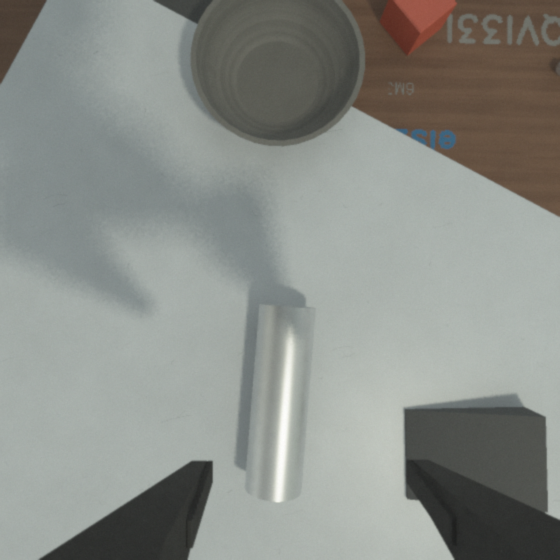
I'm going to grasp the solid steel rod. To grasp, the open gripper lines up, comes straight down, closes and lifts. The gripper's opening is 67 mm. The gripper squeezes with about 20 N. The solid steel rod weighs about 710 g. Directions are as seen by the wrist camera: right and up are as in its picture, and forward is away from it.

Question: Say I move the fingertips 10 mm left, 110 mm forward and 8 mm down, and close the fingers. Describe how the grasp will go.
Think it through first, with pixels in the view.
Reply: Open fingertips: (222, 408) and (337, 407)
Their height above the table: 15 mm
Way in: clear.
The fingers overlap it by 18 mm from their tips.
Width at the pads: 33 mm
Once gripped, the pads press on it about 5° from head-on.
Weight: about 710 g
Center of mass: (280, 396), 7 mm horizontally from the middle of where it's gripped
The pads can hold that.
Answer: It's held firmly, and lifts cleanly.
